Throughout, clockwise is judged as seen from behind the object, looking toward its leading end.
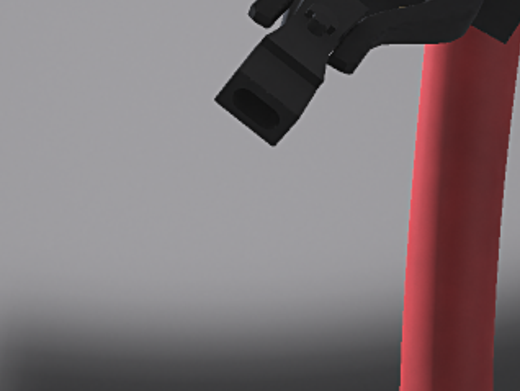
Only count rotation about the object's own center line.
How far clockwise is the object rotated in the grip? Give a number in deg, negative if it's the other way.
-11

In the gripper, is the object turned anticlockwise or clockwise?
Anticlockwise
